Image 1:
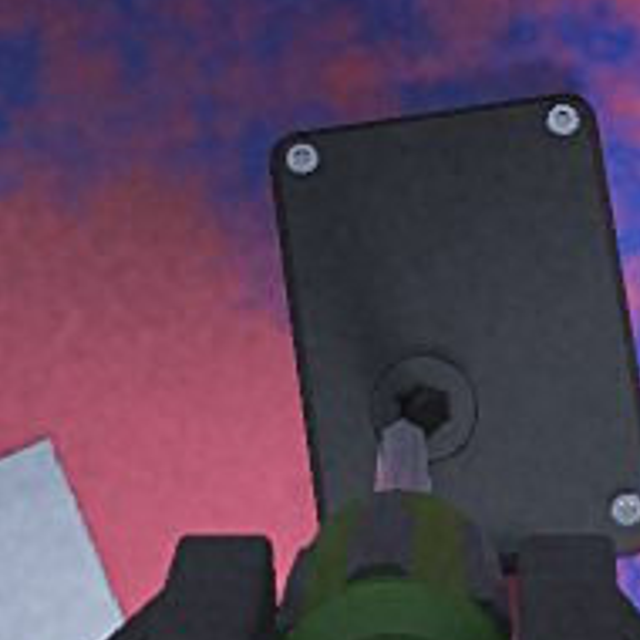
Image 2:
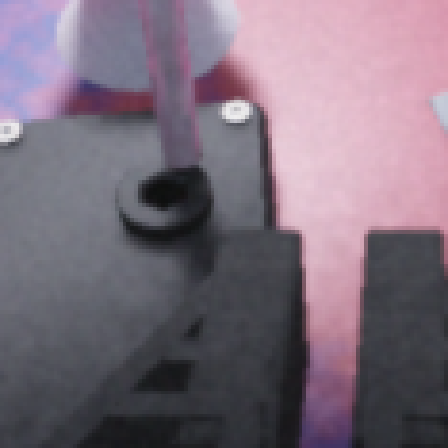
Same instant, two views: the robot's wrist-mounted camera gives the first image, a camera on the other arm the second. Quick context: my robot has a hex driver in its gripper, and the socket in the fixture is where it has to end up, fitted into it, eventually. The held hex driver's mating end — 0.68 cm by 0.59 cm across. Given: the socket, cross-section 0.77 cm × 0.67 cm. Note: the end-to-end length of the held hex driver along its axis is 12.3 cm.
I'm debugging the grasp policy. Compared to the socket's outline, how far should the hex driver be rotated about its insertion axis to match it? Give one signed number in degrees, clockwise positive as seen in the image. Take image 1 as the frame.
-9°
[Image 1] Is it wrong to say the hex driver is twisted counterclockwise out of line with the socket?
Yes
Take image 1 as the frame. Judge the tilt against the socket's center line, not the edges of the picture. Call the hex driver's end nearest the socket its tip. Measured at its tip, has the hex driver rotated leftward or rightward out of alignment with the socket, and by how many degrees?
Leftward, 3°
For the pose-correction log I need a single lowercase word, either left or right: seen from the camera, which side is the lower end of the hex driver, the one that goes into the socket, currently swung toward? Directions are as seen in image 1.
left
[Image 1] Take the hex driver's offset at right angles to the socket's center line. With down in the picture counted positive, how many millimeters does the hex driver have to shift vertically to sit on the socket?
-5.4 mm
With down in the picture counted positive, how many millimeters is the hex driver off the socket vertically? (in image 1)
5.4 mm
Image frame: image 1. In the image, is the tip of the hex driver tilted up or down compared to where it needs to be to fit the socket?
up
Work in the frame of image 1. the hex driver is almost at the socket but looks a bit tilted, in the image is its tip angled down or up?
its tip is angled up.
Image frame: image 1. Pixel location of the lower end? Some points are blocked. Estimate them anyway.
(403, 441)
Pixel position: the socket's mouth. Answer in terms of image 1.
(423, 406)
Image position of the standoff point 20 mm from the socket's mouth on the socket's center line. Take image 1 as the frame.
(415, 374)
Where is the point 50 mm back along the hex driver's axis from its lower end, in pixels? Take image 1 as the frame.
(401, 511)
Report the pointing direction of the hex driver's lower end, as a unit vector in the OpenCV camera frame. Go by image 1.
[-0.05, -0.20, 0.98]
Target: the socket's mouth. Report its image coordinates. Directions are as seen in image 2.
(163, 190)
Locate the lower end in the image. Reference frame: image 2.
(183, 162)
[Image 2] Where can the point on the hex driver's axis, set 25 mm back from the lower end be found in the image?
(163, 23)
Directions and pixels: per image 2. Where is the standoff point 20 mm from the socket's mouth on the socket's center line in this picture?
(145, 105)
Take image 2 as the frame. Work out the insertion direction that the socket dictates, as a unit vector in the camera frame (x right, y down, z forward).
[0.00, 0.65, 0.76]
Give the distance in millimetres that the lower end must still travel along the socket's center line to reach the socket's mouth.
1.2 mm
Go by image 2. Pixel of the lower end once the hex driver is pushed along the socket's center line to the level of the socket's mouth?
(184, 167)
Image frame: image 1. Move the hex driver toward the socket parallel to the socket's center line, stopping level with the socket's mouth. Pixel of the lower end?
(403, 443)
